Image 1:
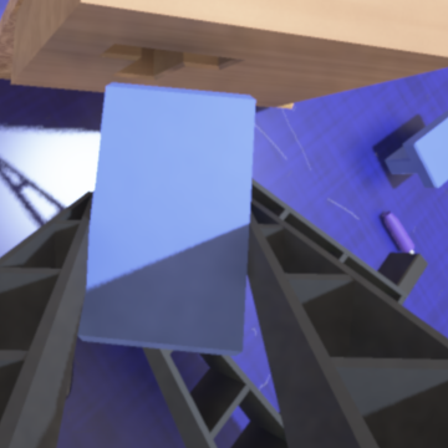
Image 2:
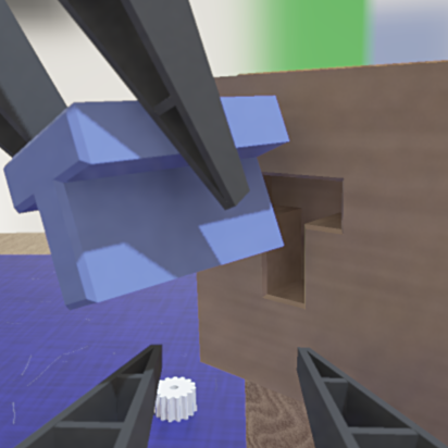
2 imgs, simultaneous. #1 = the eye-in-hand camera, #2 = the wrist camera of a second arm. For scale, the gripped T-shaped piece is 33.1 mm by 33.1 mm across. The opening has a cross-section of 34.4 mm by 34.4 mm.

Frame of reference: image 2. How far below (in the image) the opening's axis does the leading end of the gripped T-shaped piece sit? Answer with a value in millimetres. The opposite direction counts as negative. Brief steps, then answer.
Tip at (250,185), opening at (282,240)
Gap along the axis ≈ 12.6 mm
Pushed straight in, it lands at (280,179)
Its miss has a component of 59.0 px toward the top of the picture
Scale that way ≈ 3.73 px/mm
Offset = 59.0 / 3.73 = 15.8 mm
Answer: -15.8

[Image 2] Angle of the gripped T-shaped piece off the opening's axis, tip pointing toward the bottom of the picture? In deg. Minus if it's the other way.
+2

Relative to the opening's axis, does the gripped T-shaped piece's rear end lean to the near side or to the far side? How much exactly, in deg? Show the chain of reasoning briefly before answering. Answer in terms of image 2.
Tip at (250,185)
50 mm back along its center line: (70,218)
If it were straight, that would be at (82,222)
The difference has a component of 11.1 px to the far side
At about 2.98 px/mm, that's 11.1 / 2.98 = 3.7 mm
Its rear end leans asin(3.7 / 50) = 4° that way, so its tip points to the near side
Answer: far side, 4°

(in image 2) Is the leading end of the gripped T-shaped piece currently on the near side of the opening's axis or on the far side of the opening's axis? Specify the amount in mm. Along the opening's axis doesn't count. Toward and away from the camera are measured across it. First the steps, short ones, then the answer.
Image 2: tip at (250,185), opening at (282,240)
Image 1: tip at (177,102), opening at (155,66)
Let g be the gap along the axis, d the offset away from image 2's camera, and s the offset downward in image 2
s ≈ -15.8 mm
In image 2 it looks 2.9 mm out along the axis: 0.61 g + 0.79 d + 0.07 s = 2.9
In image 1 it looks 8.8 mm out along the axis: 0.97 g - 0.01 d + 0.22 s = 8.8
Solving: g = 12.6 mm, d = -4.7 mm
Answer: near side, 4.7 mm

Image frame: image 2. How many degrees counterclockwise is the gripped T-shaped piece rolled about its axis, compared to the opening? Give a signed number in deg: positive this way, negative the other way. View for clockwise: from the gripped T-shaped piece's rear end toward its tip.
+22
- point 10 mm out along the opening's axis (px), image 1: (155,101)
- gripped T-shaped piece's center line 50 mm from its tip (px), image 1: (159,315)
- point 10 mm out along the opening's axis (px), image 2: (260,248)
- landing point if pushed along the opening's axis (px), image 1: (178,53)

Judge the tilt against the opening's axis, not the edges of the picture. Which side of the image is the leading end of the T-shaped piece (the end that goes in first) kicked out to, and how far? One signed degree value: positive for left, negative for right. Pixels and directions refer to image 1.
-4°

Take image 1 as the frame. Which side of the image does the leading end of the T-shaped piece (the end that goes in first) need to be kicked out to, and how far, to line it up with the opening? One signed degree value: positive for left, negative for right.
4°
